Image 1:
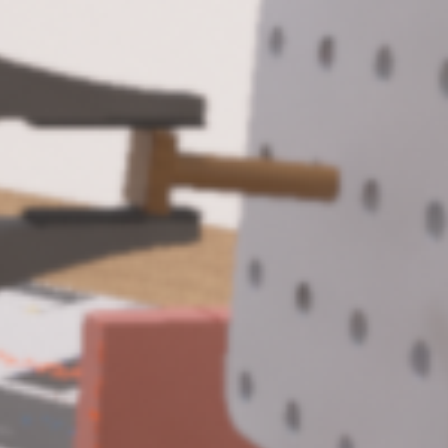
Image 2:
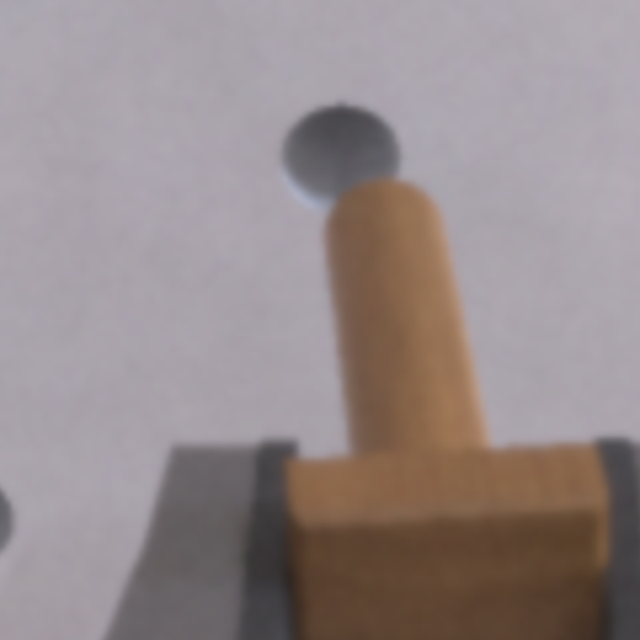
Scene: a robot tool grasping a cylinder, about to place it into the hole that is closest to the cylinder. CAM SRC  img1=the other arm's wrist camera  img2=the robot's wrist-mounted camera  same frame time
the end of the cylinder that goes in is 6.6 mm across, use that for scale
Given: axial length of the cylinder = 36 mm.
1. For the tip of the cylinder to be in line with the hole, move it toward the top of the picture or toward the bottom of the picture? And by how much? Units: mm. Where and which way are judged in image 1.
Down, 2.1 mm
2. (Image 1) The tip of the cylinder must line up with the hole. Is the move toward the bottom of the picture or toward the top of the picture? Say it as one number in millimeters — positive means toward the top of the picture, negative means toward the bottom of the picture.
-2.1
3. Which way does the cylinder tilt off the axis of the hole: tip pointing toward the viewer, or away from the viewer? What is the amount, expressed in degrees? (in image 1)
0°
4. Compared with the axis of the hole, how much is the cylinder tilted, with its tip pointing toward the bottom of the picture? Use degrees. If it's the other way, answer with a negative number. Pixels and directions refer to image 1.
3
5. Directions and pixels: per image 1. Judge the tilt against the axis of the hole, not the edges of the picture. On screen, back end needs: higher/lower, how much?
Lower, 3°
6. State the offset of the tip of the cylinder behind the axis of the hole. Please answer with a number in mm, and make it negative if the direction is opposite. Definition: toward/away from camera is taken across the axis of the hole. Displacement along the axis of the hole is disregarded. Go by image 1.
-0.8
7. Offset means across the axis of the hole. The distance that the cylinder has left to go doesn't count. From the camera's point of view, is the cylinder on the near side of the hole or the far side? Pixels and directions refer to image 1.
The near side.
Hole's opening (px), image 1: (370, 197)
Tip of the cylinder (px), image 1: (332, 184)
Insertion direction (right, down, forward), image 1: [0.87, 0.03, 0.50]
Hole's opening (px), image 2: (340, 159)
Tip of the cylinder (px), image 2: (384, 234)
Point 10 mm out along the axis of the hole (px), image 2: (343, 248)
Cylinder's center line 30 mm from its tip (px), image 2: (438, 563)
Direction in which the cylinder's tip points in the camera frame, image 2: [-0.09, -0.31, 0.95]
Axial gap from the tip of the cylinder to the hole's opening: 7.8 mm
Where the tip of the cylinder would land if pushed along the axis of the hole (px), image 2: (380, 166)
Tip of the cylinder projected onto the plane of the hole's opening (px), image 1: (373, 185)
